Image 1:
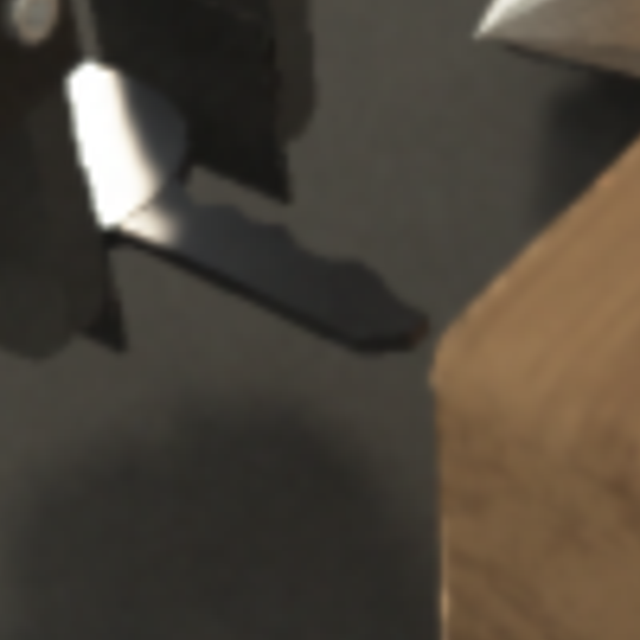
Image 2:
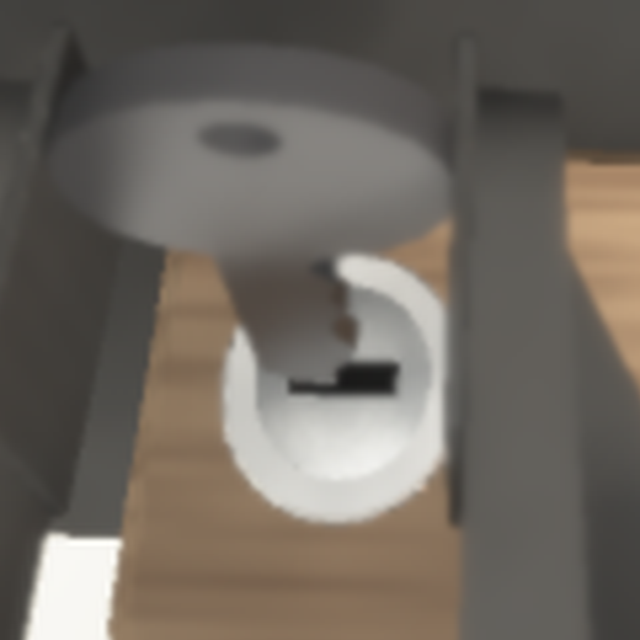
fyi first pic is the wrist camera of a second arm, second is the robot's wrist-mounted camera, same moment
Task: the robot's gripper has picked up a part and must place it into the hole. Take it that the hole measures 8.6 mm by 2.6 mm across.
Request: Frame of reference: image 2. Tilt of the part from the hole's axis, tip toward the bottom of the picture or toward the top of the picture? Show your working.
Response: Tip at (320, 368)
30 mm back along its center line: (273, 210)
If it were straight, that would be at (270, 233)
The difference has a component of 23.1 px toward the top of the picture
At about 18.79 px/mm, that's 23.1 / 18.79 = 1.2 mm
Its rear end leans asin(1.2 / 30) = 2° that way, so its tip points toward the bottom of the picture
Answer: Down
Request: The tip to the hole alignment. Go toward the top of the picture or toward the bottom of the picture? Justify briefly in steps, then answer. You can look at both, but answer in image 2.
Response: Tip at (320, 368), hole at (343, 378)
Gap along the axis ≈ 10.3 mm
Pushed straight in, it lands at (332, 401)
Its miss has a component of 23.2 px toward the bottom of the picture
Scale that way ≈ 14.18 px/mm
Offset = 23.2 / 14.18 = 1.6 mm
Answer: Up
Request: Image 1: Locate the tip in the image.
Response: (420, 332)
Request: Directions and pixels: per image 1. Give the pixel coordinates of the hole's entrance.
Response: (535, 398)
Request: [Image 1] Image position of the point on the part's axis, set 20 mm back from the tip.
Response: (219, 237)
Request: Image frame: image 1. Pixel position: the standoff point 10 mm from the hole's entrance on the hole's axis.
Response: (430, 344)
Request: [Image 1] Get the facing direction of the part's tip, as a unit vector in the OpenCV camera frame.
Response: [0.81, 0.45, -0.38]
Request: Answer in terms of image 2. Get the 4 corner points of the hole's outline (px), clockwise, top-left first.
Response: (290, 359), (399, 361), (397, 397), (286, 395)
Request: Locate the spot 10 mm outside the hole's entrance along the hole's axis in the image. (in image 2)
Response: (332, 345)
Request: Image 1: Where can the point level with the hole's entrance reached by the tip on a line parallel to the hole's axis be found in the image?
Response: (529, 388)
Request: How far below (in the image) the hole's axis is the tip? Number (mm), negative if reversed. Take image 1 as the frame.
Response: -0.5
